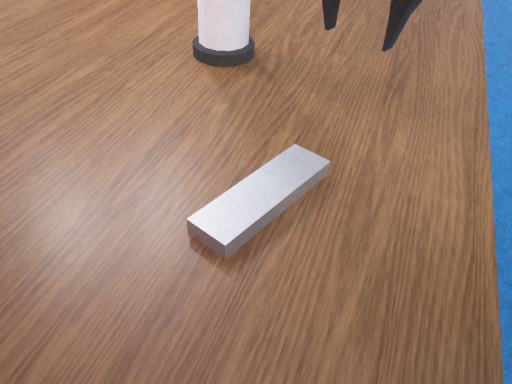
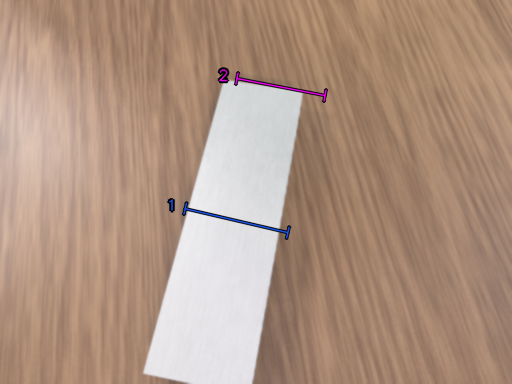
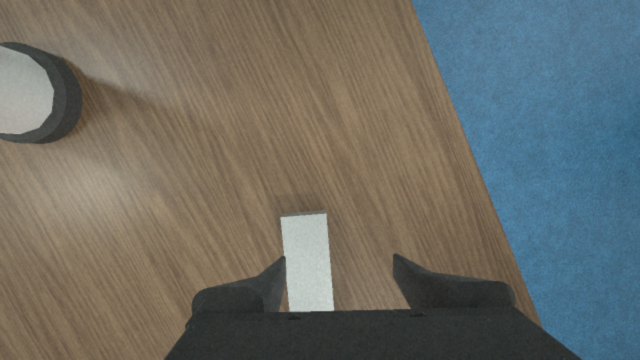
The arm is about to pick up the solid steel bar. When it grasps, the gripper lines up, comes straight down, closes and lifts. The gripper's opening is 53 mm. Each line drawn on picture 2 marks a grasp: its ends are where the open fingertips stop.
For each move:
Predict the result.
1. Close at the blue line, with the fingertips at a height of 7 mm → It's held firmly, and lifts cleanly.
